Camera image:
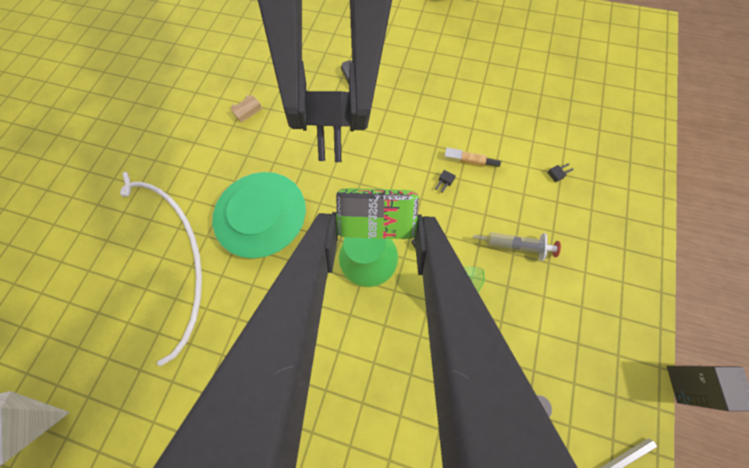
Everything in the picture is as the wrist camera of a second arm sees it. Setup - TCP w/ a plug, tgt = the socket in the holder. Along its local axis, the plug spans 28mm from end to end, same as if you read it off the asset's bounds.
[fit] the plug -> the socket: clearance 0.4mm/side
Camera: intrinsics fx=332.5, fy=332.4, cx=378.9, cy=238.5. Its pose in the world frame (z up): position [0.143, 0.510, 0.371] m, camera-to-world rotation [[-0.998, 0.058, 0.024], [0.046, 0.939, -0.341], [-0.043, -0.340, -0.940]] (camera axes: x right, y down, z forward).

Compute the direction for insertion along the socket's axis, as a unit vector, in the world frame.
[0.09, 0.74, -0.67]

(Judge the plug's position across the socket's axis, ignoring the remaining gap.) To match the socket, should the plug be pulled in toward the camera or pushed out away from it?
Pulled in

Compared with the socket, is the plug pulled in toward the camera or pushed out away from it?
Pushed out

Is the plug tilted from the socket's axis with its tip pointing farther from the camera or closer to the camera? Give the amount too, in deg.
1 degree closer

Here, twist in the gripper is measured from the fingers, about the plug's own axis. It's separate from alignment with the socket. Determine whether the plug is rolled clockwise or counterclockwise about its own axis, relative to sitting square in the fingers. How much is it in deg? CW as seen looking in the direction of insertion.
29 degrees clockwise

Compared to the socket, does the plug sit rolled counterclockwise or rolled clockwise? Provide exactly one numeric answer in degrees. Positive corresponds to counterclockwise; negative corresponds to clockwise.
-22

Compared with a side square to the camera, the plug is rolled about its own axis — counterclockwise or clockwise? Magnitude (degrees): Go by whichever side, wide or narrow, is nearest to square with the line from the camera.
30 degrees clockwise

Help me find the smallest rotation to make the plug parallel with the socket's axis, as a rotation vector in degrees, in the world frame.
[-1, 0, -1]

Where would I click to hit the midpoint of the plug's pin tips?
[329, 161]

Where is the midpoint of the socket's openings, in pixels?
[388, 192]

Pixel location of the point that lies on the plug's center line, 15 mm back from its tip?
[328, 124]

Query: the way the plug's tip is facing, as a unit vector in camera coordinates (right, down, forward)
[-0.02, 0.93, 0.37]

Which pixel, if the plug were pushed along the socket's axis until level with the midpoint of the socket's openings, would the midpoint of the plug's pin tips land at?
[330, 185]

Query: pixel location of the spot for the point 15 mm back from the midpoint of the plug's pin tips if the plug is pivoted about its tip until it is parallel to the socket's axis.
[329, 124]
